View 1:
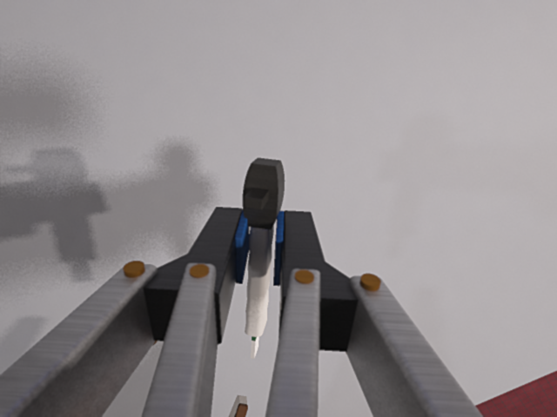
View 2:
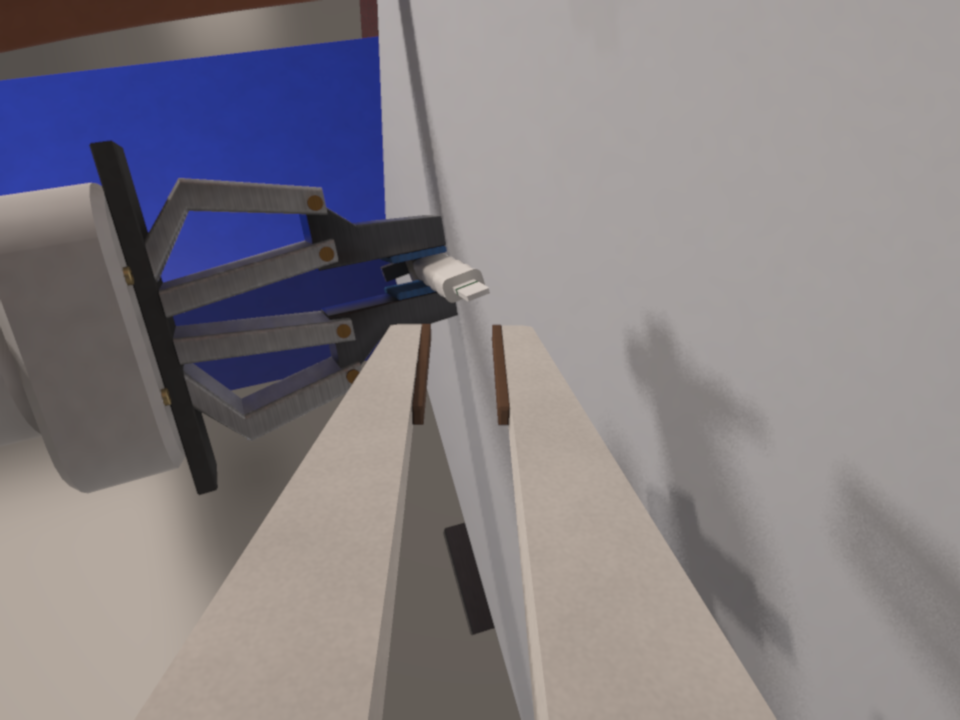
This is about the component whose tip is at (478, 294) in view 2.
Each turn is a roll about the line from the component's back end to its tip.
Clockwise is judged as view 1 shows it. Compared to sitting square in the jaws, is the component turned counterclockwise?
no
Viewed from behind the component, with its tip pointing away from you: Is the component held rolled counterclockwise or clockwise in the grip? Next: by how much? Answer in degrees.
clockwise, 9°
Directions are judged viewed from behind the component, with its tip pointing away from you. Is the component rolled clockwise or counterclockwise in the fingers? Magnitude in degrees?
clockwise, 9°
